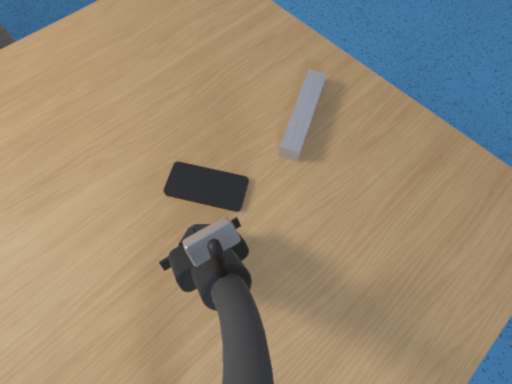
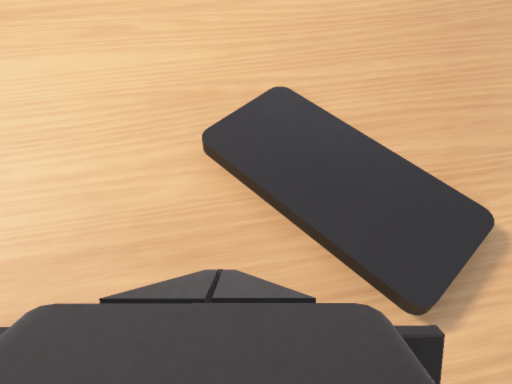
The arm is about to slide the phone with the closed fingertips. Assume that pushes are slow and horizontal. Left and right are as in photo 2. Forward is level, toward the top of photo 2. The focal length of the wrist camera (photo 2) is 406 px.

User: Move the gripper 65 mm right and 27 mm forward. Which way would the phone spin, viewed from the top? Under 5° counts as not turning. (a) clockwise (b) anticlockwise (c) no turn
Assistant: b

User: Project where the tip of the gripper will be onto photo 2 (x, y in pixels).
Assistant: (367, 224)

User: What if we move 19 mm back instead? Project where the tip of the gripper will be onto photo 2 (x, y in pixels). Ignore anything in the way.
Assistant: (217, 324)
